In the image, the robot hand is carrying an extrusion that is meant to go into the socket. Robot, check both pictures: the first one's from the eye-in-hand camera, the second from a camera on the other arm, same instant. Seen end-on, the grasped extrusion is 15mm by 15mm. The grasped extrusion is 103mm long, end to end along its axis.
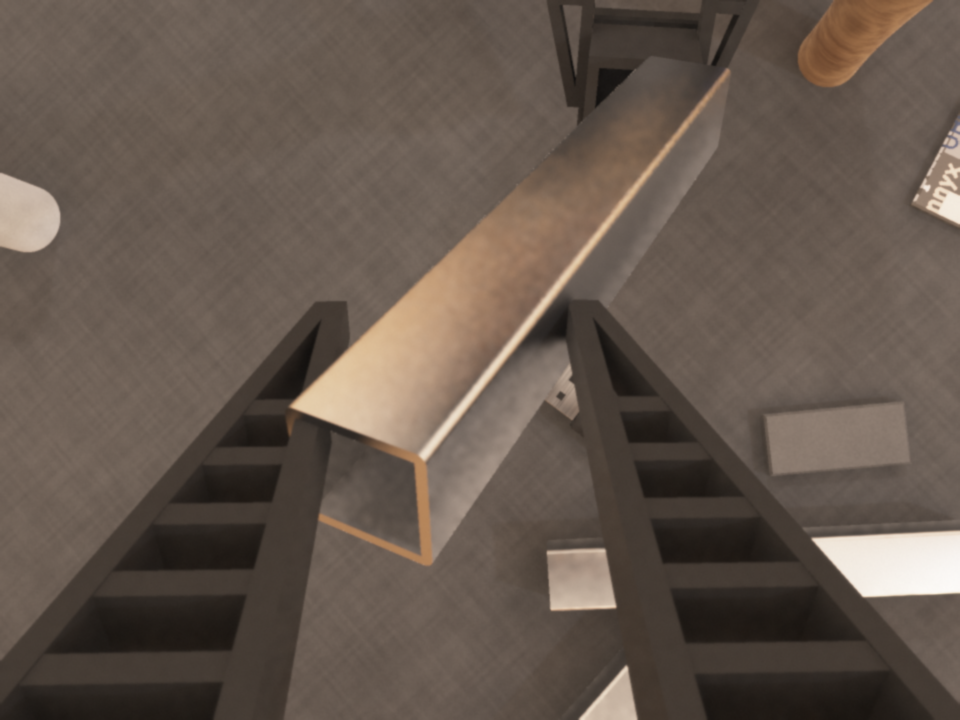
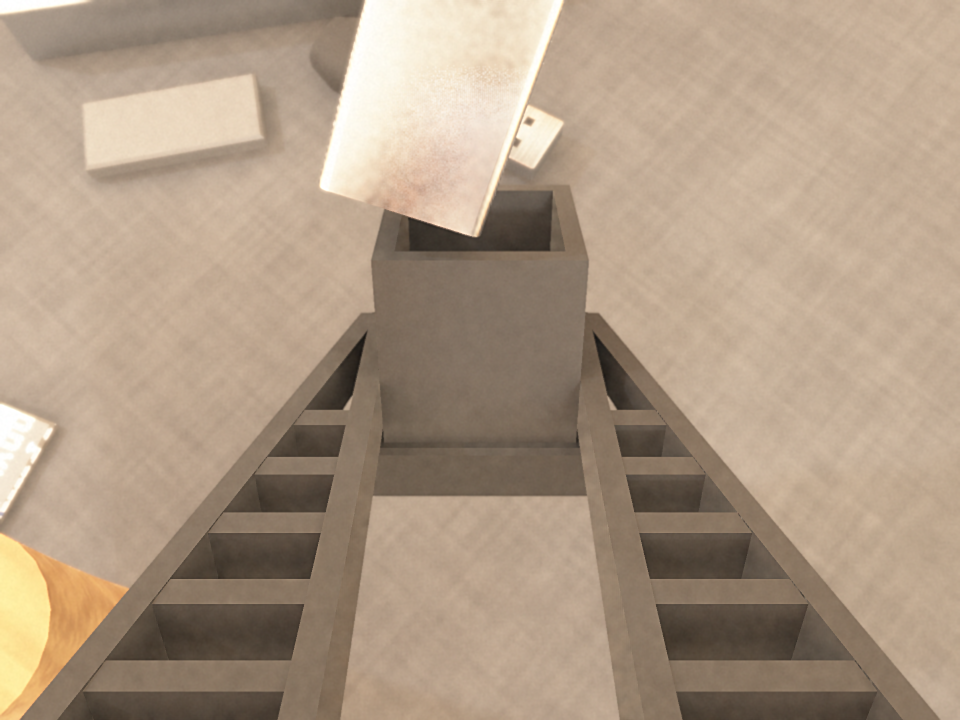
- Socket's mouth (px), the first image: [638, 114]
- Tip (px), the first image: [682, 104]
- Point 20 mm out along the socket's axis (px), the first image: [638, 157]
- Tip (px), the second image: [405, 186]
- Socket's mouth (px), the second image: [480, 218]
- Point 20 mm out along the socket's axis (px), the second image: [480, 10]
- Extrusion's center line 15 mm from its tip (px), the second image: [453, 27]
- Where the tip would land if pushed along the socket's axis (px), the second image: [407, 235]
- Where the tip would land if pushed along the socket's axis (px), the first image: [680, 94]

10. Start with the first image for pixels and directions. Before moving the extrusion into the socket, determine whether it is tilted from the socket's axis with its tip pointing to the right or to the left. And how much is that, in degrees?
Right, 19°

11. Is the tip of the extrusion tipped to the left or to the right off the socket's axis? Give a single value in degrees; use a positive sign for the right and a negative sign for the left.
19

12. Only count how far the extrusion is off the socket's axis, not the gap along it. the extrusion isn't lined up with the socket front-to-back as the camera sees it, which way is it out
forward, toward the camera

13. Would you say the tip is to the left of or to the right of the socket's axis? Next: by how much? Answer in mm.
Right, 7.8 mm

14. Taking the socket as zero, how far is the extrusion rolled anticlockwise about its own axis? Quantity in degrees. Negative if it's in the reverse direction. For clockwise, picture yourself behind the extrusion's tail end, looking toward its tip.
1

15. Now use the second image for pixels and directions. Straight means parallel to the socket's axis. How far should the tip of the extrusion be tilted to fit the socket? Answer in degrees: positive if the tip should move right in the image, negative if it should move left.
+19°
